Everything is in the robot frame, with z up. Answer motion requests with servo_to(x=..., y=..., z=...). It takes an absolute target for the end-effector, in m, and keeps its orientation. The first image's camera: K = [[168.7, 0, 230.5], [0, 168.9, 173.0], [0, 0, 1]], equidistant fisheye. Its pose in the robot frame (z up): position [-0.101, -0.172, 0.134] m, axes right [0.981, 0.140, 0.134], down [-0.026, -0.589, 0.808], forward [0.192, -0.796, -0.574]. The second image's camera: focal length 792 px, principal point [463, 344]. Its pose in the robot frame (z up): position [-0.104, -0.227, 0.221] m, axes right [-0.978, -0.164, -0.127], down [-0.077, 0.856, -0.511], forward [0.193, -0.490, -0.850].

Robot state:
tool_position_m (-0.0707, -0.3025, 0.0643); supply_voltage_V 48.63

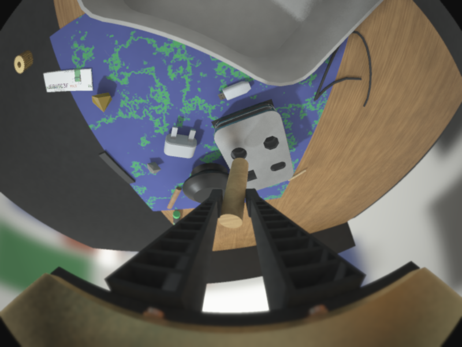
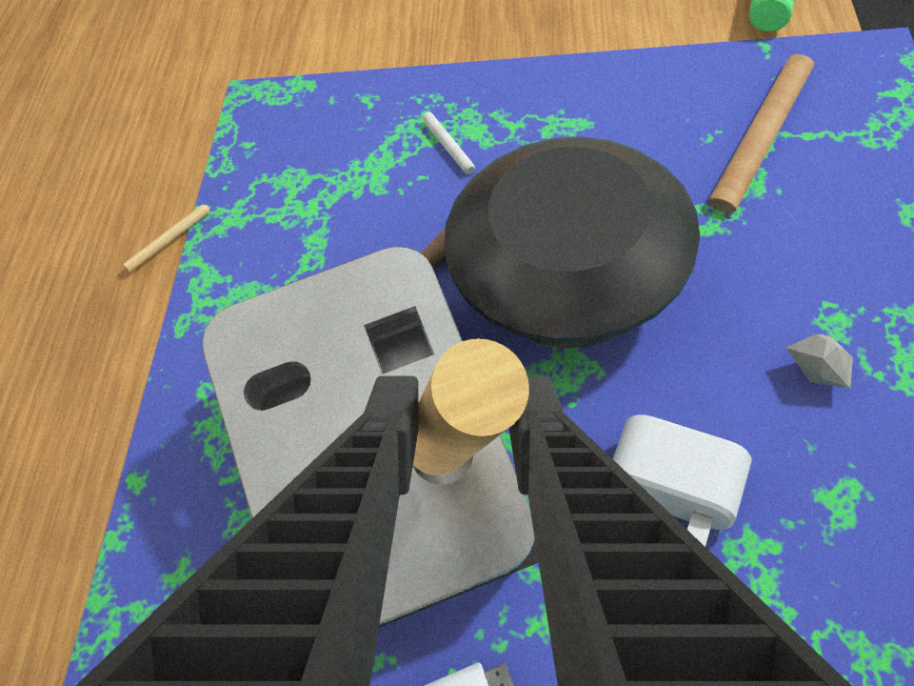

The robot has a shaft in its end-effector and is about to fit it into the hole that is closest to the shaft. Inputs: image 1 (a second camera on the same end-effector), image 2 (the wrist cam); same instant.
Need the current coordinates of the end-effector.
(-0.0707, -0.3025, 0.0643)

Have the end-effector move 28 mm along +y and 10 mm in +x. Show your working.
Now at (-0.0707, -0.3025, 0.0643)
Move by (0.0100, 0.0280, 0.0000)
x: -0.0707 + 0.0100 = -0.0607
y: -0.3025 + 0.0280 = -0.2745
z: 0.0643 + 0.0000 = 0.0643
=> servo_to(x=-0.0607, y=-0.2745, z=0.0643)
